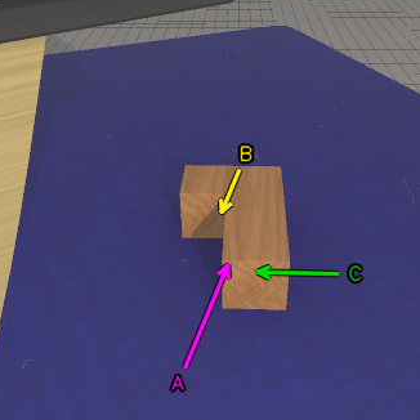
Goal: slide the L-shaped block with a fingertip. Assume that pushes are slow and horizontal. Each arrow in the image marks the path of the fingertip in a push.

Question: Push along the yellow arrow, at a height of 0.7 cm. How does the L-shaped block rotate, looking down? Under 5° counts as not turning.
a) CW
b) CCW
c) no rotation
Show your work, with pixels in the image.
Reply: The push goes from (239, 170) to (221, 211).
In the image, it goes mostly down.
The center of mass is at (242, 223). Projected to the push's height, it's at (242, 233).
The push's line passes left of the center of mass.
Pushing down, left of the center of mass, turns it counterclockwise.
Answer: b
